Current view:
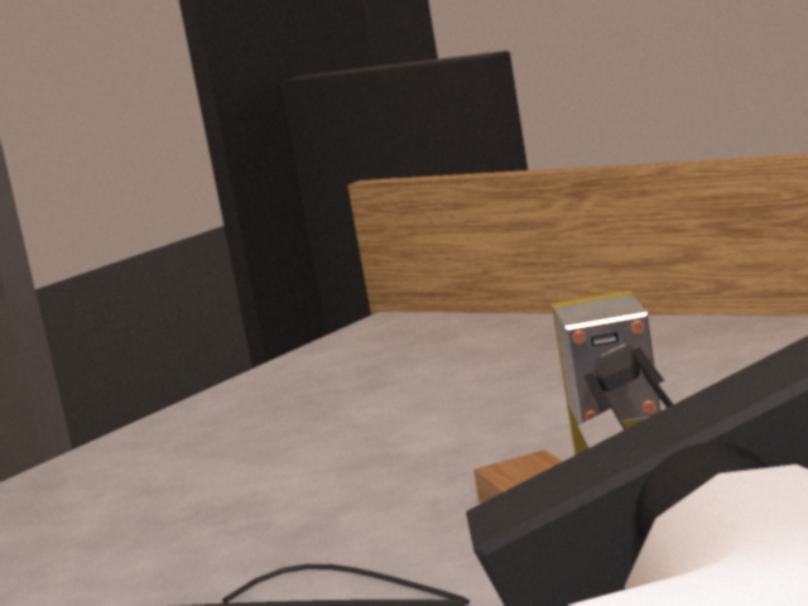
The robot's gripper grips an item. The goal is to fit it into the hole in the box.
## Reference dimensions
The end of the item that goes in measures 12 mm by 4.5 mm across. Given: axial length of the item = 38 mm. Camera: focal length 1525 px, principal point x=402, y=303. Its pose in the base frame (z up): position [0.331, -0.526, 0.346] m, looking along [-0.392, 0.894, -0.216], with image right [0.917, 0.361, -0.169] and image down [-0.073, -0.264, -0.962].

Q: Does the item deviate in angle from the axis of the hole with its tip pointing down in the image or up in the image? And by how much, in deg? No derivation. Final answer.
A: 2 degrees up
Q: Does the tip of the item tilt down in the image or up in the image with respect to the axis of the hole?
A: up
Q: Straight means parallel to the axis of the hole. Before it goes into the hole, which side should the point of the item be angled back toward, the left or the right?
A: It should be angled back toward the left.
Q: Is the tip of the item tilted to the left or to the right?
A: The tip is tilted to the right.
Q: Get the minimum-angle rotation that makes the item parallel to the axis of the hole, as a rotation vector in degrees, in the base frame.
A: [-1, 0, 8]
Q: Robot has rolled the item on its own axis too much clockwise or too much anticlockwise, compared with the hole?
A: anticlockwise
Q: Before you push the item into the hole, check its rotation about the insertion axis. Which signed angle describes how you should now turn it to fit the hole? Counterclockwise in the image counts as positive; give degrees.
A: -18°
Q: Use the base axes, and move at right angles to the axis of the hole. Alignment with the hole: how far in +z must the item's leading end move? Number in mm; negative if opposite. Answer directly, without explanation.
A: 0.8
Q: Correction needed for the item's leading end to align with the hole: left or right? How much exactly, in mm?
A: 0.7 mm left
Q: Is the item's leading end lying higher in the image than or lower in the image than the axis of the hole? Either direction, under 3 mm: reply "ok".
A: ok
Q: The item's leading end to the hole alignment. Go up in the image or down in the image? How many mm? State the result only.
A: 0.7 mm up
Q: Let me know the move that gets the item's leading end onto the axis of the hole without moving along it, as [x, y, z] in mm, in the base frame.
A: [-0.5, -0.2, 0.8]
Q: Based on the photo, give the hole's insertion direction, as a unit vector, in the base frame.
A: [-0.40, 0.92, 0.00]
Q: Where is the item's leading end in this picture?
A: x=615, y=353
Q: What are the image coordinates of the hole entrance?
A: x=604, y=339
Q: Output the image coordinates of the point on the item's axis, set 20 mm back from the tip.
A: x=616, y=366
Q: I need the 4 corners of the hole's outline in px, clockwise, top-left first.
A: x=590, y=336, x=617, y=331, x=619, y=342, x=591, y=347
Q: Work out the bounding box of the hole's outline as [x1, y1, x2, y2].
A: [590, 331, 619, 347]
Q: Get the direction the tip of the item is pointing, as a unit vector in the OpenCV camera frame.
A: [0.10, -0.25, 0.96]
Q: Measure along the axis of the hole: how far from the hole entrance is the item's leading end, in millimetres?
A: 24.0 mm
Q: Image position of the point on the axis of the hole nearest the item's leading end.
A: x=613, y=352
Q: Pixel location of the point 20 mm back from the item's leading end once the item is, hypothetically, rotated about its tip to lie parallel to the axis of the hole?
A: x=623, y=365
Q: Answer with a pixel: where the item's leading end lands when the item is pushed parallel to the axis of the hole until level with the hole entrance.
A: x=606, y=340
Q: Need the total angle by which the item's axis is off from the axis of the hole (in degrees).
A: 8
